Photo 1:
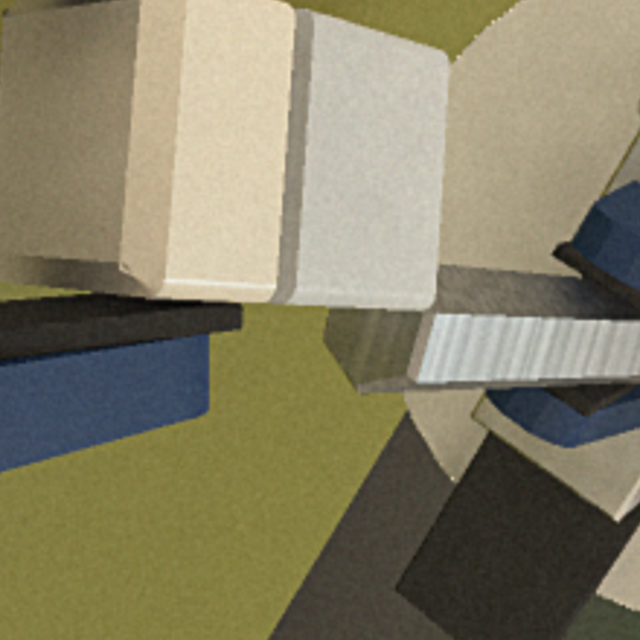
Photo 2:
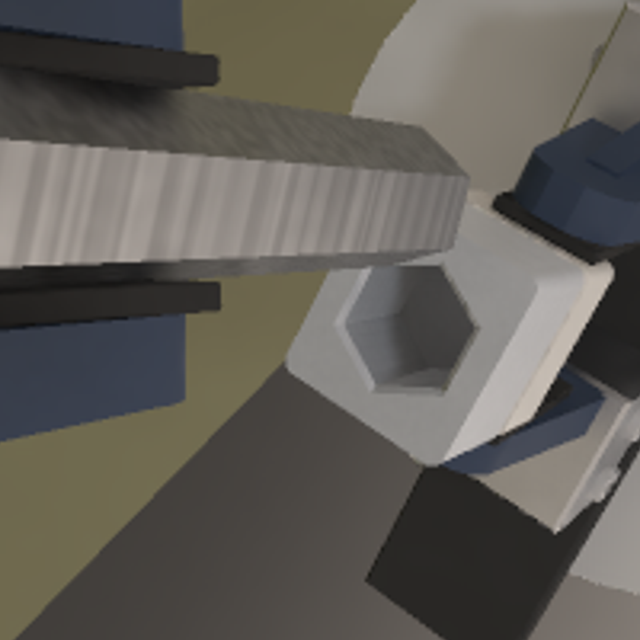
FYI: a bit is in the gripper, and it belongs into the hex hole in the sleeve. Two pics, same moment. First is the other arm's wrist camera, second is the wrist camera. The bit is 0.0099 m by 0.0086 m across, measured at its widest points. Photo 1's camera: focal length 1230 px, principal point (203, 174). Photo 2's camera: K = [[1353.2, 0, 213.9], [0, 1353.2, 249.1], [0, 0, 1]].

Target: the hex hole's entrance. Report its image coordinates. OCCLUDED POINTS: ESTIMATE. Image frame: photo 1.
(348, 178)
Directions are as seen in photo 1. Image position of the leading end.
(371, 327)
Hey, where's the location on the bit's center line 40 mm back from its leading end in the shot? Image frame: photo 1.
(622, 333)
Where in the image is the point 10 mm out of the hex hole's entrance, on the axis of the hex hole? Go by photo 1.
(437, 193)
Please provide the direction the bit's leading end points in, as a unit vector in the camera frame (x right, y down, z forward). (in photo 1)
[-0.68, -0.10, -0.72]
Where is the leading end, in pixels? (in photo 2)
(408, 197)
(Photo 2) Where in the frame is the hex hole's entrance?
(405, 326)
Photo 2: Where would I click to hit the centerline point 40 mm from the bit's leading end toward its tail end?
(39, 181)
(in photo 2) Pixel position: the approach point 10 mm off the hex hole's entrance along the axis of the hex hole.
(349, 339)
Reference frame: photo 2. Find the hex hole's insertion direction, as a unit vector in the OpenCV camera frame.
[0.50, -0.03, 0.87]
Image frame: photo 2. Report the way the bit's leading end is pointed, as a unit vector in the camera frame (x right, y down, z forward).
[0.53, -0.02, 0.85]
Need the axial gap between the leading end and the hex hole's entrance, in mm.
6.4 mm
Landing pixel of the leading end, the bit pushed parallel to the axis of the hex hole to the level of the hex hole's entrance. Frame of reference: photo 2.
(441, 197)
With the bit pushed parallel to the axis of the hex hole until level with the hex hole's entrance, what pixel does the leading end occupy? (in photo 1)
(312, 325)
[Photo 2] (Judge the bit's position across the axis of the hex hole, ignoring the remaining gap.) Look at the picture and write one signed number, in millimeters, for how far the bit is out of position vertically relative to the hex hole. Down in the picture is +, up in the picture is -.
-9.1 mm
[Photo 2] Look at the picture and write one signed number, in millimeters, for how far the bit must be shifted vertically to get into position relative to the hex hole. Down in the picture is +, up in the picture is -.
+9.1 mm
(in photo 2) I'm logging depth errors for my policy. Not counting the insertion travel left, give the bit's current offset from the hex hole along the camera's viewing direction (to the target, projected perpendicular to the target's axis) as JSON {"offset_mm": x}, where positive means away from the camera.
{"offset_mm": -4.0}
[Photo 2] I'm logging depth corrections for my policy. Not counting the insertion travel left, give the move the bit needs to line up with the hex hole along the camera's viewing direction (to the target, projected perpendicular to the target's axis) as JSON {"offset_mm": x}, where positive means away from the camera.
{"offset_mm": 4.0}
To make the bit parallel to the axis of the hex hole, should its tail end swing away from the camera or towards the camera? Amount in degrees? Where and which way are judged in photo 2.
Towards, 1.8 degrees
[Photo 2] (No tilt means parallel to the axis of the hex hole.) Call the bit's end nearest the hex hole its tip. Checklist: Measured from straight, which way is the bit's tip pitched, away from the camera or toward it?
The tip is pitched 1.8° toward the camera.
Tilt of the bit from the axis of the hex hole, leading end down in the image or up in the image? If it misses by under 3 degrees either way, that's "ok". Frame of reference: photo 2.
ok
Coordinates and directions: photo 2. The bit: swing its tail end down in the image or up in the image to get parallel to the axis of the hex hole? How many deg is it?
Down, 1.3 degrees
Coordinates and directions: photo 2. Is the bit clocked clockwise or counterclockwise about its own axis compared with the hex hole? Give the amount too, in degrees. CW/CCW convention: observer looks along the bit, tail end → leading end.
Counterclockwise, 14.2 degrees
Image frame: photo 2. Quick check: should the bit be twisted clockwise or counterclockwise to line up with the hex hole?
clockwise
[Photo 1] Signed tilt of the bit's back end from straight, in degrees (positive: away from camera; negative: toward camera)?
+2.2°
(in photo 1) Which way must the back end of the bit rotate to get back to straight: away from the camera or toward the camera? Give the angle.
Toward the camera, 2.2°
